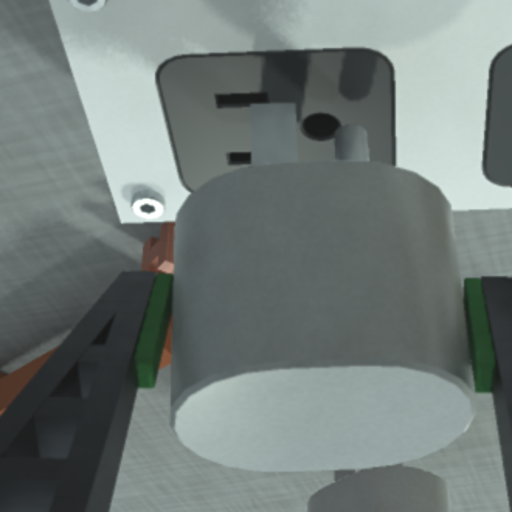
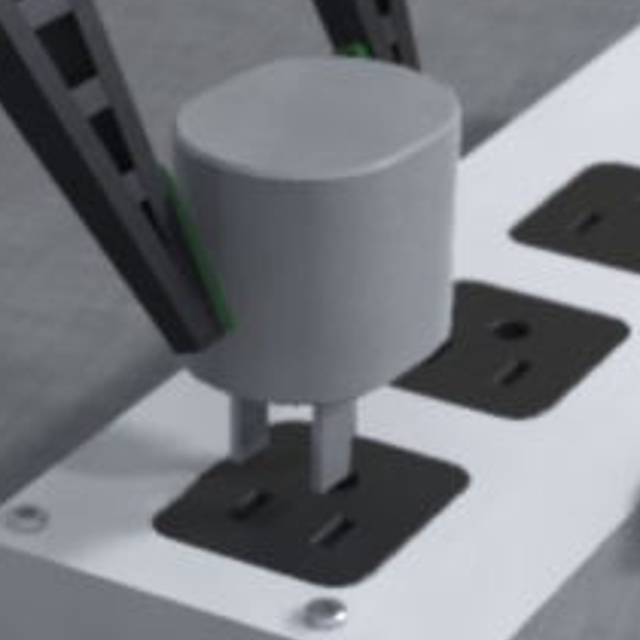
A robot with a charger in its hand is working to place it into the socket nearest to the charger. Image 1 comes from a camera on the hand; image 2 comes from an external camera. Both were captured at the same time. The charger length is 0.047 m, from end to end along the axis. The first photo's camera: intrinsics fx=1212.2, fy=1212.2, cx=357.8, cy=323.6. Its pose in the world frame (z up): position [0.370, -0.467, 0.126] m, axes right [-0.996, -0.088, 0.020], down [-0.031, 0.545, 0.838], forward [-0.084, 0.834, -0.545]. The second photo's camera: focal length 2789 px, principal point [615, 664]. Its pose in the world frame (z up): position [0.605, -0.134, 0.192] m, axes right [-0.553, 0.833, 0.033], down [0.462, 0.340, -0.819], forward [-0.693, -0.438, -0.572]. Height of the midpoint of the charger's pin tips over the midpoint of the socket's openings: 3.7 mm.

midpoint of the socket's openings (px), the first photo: [281, 128]
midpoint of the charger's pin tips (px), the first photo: [310, 133]
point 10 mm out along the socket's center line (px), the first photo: [280, 180]
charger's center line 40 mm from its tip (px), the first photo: [321, 373]
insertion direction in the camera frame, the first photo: [-0.02, -0.84, 0.55]
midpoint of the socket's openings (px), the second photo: [313, 499]
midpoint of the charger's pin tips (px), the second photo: [312, 453]
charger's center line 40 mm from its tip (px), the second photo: [316, 167]
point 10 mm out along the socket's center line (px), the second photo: [311, 432]
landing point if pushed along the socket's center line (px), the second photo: [313, 478]
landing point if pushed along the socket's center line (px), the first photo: [310, 114]
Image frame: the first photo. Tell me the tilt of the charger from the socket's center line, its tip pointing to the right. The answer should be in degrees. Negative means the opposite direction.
-2
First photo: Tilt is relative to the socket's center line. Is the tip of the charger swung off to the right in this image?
No.
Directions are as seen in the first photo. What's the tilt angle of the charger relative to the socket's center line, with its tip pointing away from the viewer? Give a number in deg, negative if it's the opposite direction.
-1
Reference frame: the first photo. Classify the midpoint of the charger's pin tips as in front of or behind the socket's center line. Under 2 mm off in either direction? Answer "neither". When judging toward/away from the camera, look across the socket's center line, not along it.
in front
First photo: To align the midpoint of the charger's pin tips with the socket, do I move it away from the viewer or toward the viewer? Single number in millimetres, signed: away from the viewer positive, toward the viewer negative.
+3.2
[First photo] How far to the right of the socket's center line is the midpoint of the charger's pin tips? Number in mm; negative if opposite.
+4.2
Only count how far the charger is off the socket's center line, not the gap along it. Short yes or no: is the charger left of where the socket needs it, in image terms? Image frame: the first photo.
No
